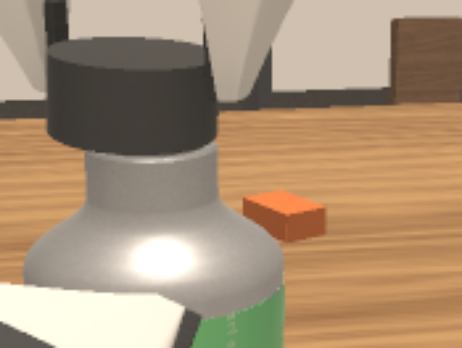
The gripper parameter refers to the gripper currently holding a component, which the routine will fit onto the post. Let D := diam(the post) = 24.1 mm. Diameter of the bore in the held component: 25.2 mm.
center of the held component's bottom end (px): [132, 132]
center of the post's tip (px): [151, 144]
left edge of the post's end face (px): [86, 145]
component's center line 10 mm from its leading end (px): [133, 76]
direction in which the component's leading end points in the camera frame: [-0.05, 0.94, 0.34]
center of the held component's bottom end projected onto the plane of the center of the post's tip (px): [133, 149]
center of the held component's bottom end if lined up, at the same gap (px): [150, 127]
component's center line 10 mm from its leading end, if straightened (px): [130, 75]
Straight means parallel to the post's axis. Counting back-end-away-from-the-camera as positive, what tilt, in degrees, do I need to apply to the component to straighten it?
2 degrees
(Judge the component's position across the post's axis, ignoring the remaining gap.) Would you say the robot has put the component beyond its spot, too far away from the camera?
No
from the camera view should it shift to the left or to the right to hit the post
to the right
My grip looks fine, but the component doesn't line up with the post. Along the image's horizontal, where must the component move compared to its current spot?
To the right of it.
